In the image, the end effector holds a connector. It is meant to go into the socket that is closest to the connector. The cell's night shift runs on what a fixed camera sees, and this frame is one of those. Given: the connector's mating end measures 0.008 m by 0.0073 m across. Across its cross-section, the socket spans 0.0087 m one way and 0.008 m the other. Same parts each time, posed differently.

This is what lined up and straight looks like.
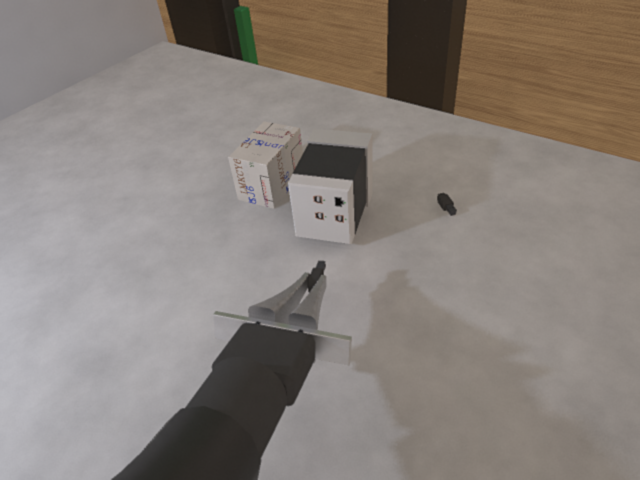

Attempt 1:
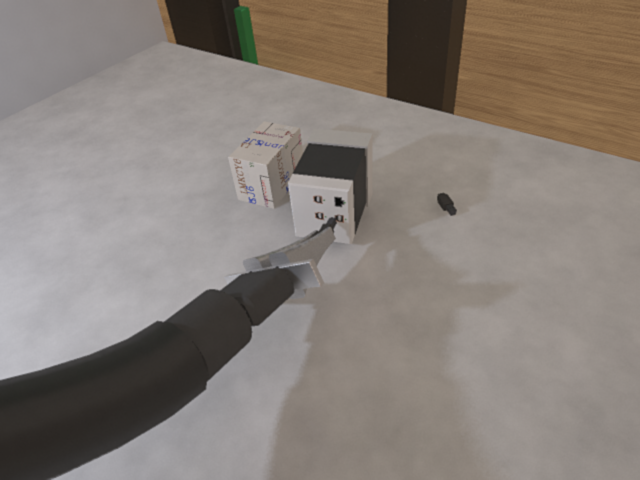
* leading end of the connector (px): [332, 219]
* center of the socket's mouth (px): [339, 218]

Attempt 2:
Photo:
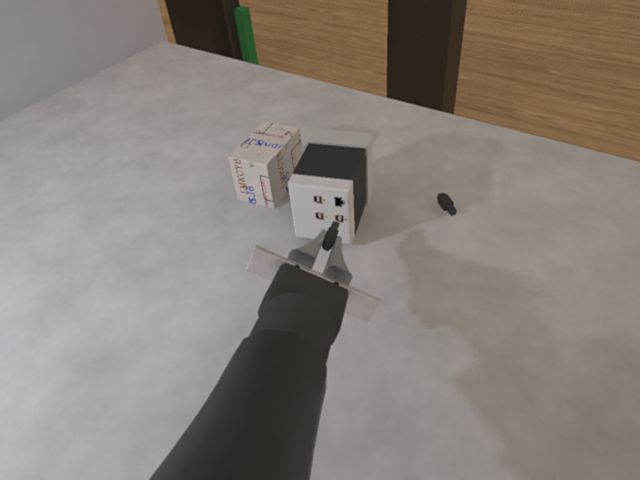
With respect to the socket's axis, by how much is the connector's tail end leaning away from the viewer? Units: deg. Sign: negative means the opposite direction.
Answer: 0
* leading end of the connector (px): [335, 224]
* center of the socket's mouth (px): [339, 218]

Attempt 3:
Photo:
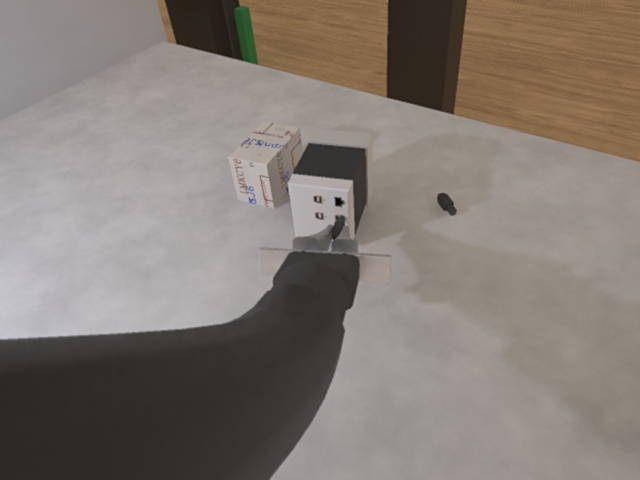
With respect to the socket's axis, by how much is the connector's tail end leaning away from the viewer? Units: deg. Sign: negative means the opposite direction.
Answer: -8
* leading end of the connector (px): [341, 219]
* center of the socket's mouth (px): [339, 218]

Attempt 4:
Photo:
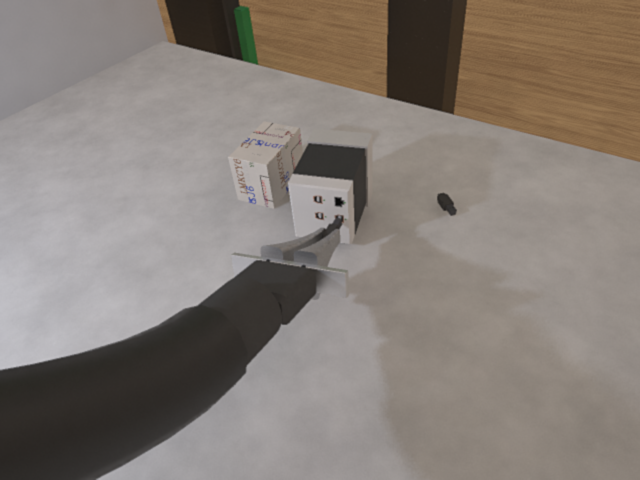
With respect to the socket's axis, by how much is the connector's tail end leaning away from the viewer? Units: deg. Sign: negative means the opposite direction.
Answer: 2
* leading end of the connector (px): [338, 220]
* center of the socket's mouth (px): [339, 218]

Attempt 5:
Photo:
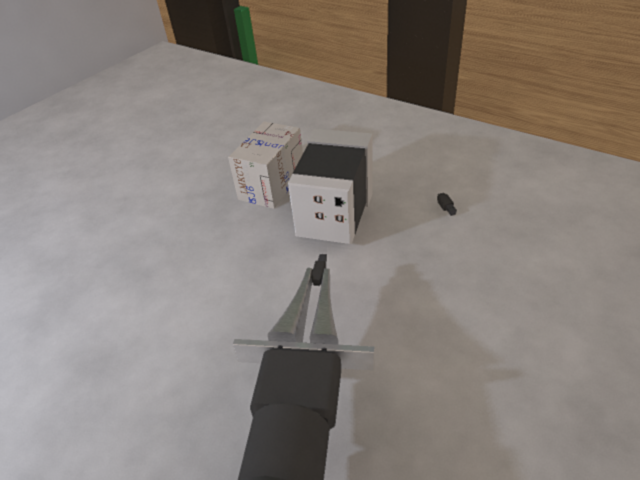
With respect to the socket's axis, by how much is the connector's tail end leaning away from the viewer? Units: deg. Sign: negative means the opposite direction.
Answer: -4
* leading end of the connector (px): [323, 256]
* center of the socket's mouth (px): [339, 218]
